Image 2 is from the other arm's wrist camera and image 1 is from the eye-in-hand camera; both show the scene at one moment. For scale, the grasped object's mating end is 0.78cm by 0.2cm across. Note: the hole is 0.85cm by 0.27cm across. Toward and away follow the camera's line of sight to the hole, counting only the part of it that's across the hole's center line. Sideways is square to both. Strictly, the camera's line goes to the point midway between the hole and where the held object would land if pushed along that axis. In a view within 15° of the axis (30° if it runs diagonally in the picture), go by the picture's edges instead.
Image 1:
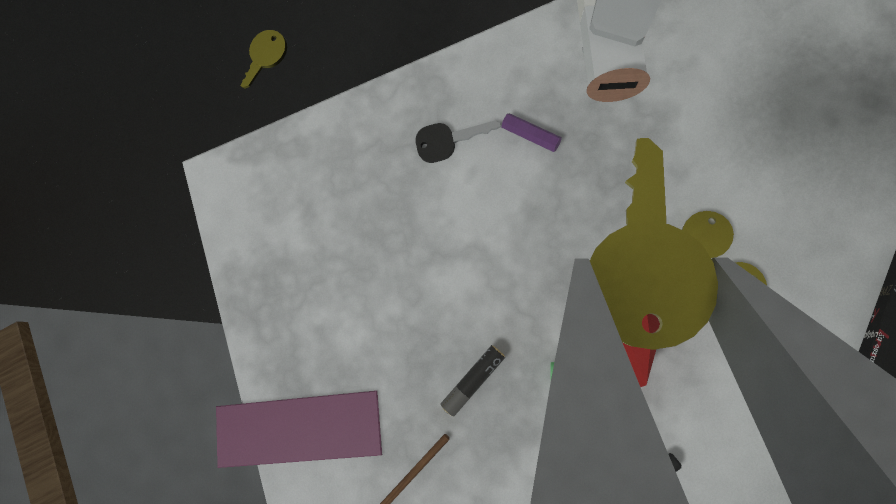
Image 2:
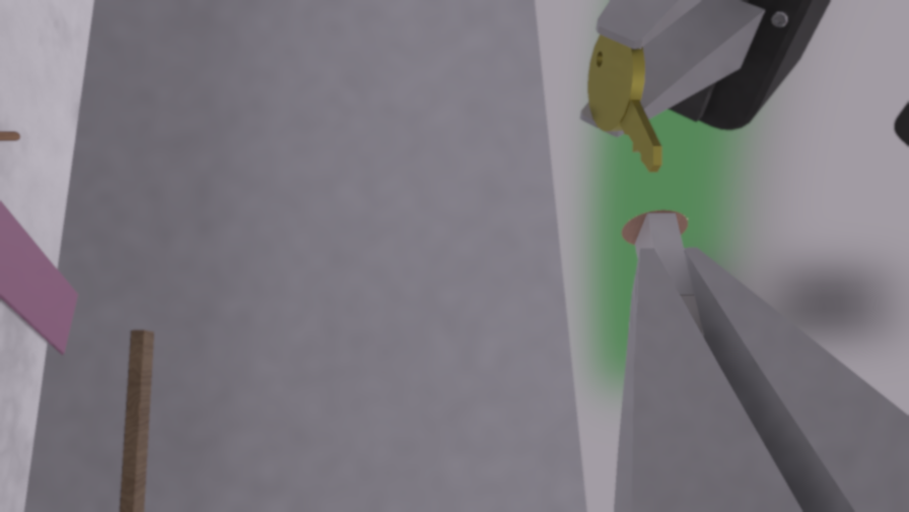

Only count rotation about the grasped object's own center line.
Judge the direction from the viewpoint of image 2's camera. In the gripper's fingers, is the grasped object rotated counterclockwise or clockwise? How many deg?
Clockwise, 9°
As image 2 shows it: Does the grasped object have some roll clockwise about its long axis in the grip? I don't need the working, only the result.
Yes
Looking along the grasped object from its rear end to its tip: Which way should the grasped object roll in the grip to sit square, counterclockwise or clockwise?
Clockwise
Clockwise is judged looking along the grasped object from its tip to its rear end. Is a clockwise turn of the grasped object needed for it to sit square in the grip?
No
